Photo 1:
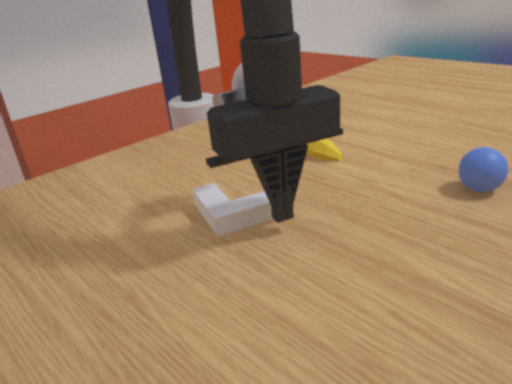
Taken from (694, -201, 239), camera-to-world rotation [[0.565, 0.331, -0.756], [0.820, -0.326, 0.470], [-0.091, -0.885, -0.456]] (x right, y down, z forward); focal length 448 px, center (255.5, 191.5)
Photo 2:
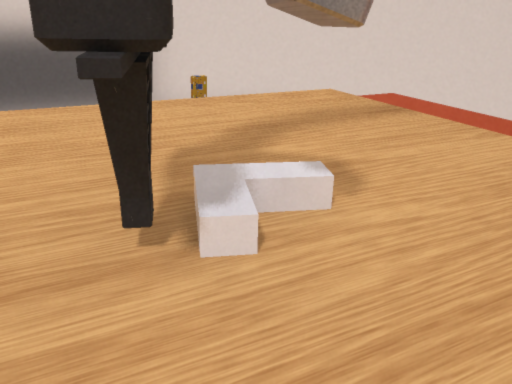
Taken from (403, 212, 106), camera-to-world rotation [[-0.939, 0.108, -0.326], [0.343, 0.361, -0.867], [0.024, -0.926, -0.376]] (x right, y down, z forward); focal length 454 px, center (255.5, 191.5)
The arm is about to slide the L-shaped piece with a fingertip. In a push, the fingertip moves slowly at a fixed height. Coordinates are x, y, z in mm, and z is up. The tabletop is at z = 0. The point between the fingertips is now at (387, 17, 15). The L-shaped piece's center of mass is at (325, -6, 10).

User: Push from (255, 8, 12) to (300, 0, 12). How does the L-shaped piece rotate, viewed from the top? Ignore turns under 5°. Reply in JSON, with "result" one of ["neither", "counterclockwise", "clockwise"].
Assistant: {"result": "neither"}
